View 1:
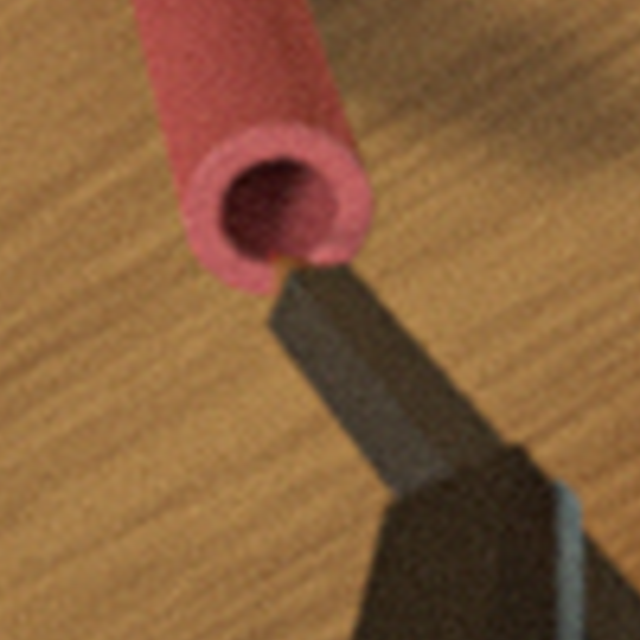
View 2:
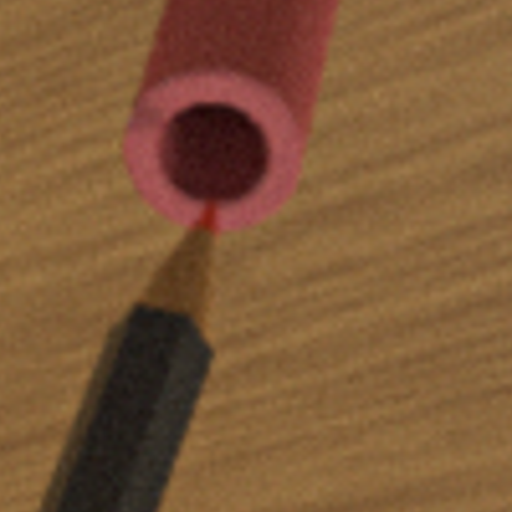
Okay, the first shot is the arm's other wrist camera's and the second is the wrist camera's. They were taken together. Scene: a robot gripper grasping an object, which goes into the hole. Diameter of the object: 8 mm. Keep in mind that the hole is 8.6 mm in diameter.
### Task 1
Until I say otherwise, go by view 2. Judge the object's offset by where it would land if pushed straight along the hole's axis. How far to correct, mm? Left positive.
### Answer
1.1 mm

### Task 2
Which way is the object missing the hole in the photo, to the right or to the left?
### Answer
It's missing it to the right.

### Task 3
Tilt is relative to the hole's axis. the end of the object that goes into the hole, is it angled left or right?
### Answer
right

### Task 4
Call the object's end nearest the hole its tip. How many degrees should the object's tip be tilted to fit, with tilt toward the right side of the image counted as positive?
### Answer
-4.6°

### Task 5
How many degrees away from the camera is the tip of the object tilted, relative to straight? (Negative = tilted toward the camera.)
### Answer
-12.2°

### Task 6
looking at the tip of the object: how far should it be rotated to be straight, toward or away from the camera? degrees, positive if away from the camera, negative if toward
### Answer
+12.2°
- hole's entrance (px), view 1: (280, 214)
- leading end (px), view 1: (276, 258)
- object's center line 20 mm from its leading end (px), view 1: (347, 345)
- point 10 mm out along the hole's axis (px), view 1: (299, 281)
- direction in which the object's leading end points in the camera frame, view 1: [-0.32, -0.41, 0.86]
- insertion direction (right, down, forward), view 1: [-0.22, -0.59, 0.77]
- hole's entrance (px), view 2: (211, 156)
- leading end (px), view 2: (213, 205)
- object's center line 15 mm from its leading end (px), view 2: (156, 357)
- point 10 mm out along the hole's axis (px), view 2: (190, 233)
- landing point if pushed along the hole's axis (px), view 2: (226, 157)
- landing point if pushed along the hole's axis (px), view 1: (264, 216)

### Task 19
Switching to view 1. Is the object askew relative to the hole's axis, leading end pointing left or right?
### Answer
left
